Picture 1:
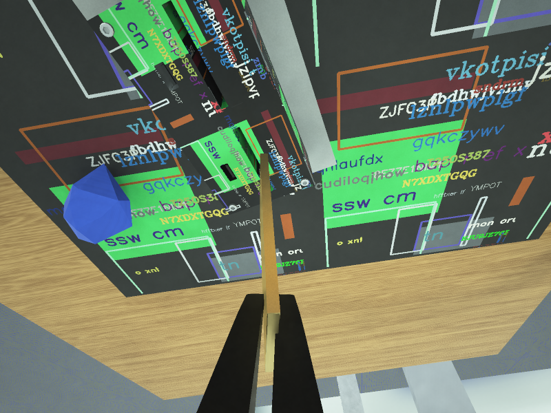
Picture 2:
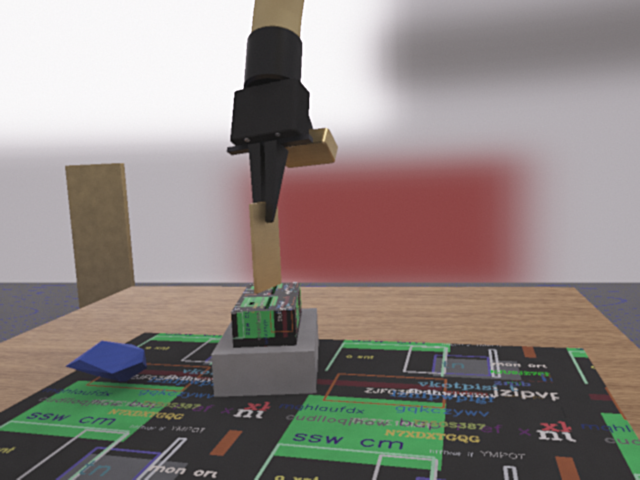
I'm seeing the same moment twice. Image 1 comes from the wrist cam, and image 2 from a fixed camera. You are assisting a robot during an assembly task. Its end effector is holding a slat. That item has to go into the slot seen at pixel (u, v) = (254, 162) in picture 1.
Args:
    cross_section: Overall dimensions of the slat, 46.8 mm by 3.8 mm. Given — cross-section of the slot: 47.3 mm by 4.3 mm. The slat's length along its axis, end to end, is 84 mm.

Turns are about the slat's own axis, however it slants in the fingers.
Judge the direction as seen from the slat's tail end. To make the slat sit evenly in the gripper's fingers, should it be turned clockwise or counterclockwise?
Counterclockwise

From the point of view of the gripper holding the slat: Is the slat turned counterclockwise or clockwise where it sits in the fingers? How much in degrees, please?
2.7 degrees clockwise

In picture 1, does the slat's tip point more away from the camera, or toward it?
Away

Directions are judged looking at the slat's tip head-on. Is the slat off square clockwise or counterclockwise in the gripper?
Counterclockwise
